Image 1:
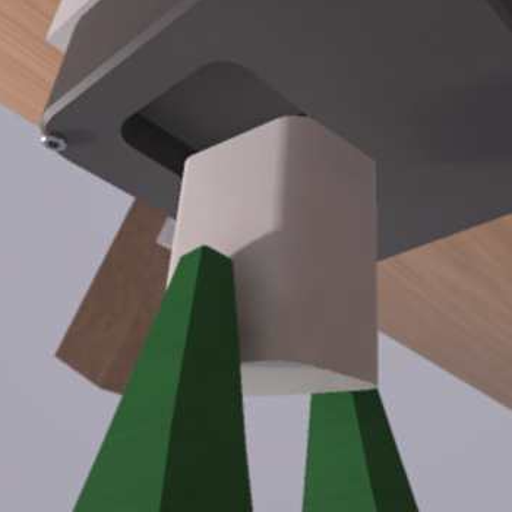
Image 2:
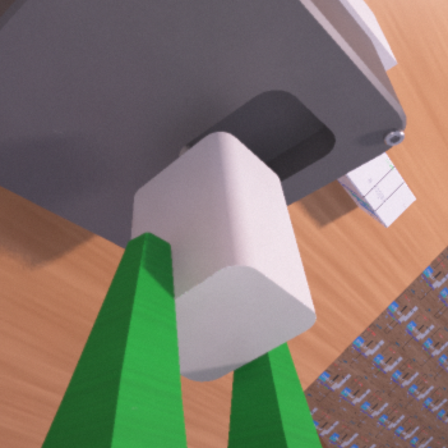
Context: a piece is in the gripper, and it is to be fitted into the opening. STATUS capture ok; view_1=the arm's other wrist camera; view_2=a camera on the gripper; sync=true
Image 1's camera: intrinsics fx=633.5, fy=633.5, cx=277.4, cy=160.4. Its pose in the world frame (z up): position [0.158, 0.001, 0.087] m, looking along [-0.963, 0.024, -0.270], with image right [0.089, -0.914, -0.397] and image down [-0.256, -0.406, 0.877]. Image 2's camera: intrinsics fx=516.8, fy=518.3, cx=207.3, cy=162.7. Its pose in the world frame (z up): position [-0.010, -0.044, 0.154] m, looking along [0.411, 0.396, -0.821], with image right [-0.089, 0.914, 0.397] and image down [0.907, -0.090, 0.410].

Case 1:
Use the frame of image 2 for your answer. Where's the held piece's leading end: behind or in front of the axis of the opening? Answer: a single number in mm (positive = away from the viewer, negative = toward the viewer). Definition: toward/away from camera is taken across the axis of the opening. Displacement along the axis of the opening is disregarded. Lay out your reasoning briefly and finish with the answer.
Image 2: leading end at x=206, y=192, opening at x=256, y=150
Image 1: leading end at x=279, y=165, opening at x=216, y=132
Let g be the gap along the axis, d the offset away from image 2's camera, and s the offset to the right in image 2
s ≈ -13.0 mm
In image 2 it looks 7.8 mm out along the axis: 0.73 g + 0.69 d + 0.05 s = 7.8
In image 1 it looks 4.3 mm out along the axis: 0.77 g - 0.62 d + 0.17 s = 4.3
Solving: g = 9.9 mm, d = 1.8 mm
Answer: 1.8
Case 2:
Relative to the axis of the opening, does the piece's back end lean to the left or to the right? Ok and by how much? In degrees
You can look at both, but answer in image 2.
2° right
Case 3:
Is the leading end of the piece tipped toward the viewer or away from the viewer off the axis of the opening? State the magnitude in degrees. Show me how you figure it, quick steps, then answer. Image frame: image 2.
Leading end at x=206, y=192
30 mm back along its center line: x=216, y=295
If it were straight, that would be at x=213, y=309
The difference has a component of 12.3 px toward the viewer
At about 2.49 px/mm, that's 12.3 / 2.49 = 4.9 mm
Its back end leans asin(4.9 / 30) = 9° that way, so its leading end points away from the viewer
Answer: 9° away
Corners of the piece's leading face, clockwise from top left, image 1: x=175, y=162, x=298, y=109, x=385, y=167, x=264, y=206
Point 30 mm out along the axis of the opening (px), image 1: x=197, y=269
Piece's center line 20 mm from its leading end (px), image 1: x=271, y=270
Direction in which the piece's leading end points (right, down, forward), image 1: [0.06, -0.88, 0.47]
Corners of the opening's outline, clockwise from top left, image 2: x=168, y=156, x=278, y=80, x=345, y=144, x=240, y=205
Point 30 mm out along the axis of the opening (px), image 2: x=272, y=255
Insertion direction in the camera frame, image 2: [-0.05, -0.73, 0.68]
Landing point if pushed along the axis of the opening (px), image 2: x=205, y=161
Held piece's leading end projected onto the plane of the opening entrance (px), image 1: x=281, y=124
